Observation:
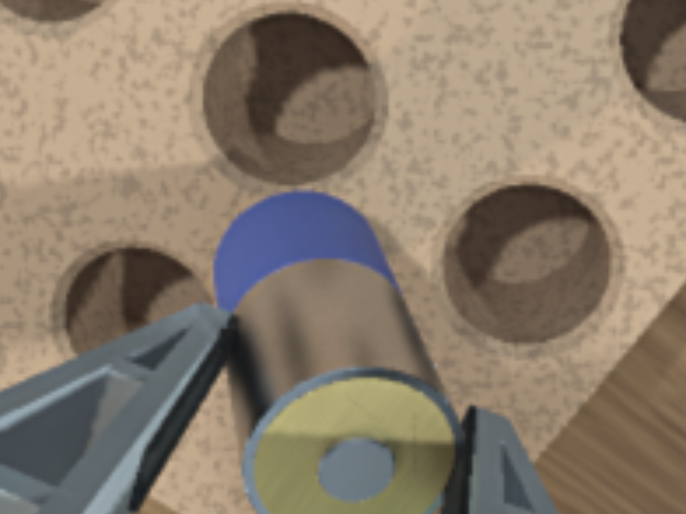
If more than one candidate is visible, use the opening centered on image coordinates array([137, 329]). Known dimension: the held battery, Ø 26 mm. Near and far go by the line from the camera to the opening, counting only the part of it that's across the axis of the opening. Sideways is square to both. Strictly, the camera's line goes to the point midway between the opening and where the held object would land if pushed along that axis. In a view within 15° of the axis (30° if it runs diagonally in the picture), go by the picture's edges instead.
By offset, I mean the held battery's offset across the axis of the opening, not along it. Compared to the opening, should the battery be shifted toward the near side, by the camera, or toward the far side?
Toward the far side, 29.1 mm.
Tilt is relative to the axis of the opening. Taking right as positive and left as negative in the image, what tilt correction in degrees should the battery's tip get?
17°
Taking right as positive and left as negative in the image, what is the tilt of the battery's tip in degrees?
-17°
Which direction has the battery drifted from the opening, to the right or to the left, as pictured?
It has drifted to the right.
